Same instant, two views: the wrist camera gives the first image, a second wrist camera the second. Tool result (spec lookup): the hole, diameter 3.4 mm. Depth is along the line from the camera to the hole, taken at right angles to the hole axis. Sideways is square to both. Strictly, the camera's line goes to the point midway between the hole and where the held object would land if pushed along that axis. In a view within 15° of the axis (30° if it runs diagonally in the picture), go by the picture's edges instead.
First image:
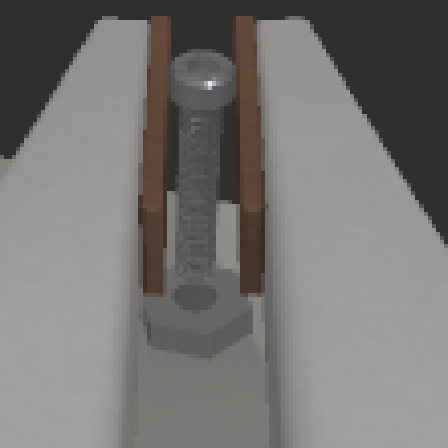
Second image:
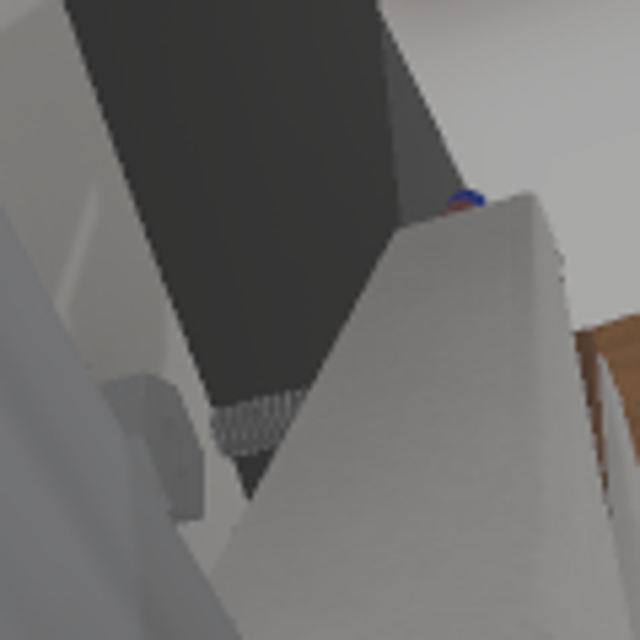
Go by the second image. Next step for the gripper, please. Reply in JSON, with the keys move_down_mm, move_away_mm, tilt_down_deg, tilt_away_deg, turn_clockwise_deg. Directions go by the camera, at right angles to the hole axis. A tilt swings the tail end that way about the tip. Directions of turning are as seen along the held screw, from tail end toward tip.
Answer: {"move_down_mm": 0.0, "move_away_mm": 0.0, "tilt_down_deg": -2, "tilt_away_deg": -1, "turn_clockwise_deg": 0}
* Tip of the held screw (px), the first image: (194, 270)
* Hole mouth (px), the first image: (194, 296)
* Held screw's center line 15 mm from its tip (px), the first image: (201, 113)
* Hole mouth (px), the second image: (174, 445)
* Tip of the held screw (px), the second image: (220, 434)
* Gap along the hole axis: 2.7 mm
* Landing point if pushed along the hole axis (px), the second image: (174, 445)
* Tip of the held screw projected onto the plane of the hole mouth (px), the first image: (194, 296)

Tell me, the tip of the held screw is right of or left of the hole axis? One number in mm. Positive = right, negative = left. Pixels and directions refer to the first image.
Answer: 0.0

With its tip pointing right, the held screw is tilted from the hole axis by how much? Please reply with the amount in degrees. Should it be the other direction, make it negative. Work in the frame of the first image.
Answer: -2

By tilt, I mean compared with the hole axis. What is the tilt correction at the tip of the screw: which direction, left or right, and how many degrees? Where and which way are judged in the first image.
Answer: Right, 2°
